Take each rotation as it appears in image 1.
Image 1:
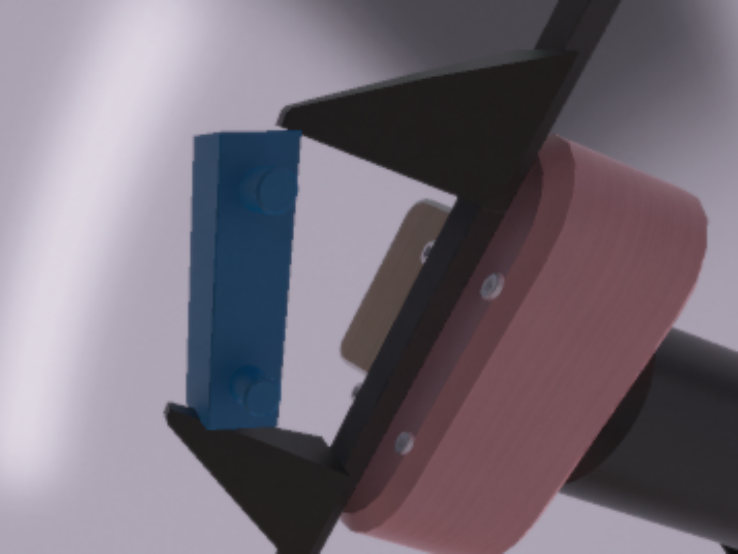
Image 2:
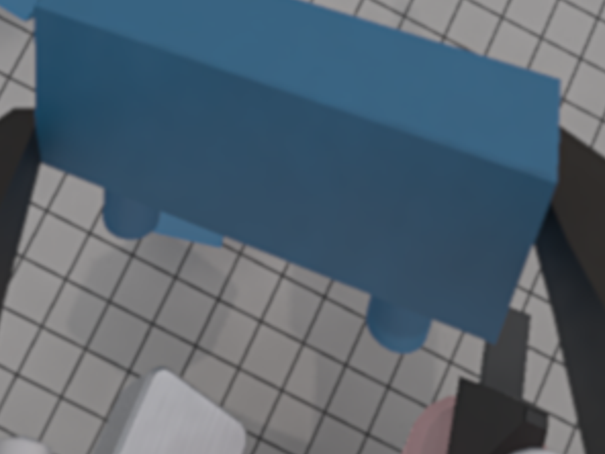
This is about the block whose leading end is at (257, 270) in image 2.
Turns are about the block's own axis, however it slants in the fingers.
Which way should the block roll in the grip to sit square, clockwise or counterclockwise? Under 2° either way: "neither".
clockwise
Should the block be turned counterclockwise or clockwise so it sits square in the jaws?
clockwise
